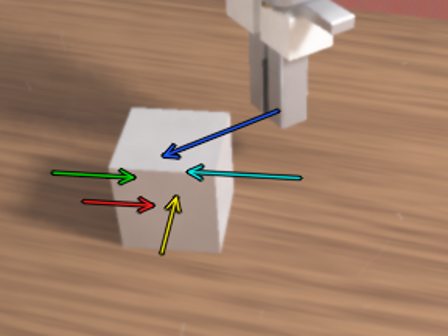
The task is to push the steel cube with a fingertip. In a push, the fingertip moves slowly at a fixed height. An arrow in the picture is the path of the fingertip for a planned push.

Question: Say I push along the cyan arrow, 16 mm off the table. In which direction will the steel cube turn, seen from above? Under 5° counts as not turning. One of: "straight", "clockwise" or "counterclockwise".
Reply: counterclockwise

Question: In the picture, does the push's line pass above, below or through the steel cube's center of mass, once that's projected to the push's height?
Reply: Above it

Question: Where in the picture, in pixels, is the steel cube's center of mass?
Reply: (176, 180)

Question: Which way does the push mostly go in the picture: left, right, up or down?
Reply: left

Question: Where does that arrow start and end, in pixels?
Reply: From (300, 178) to (188, 171)
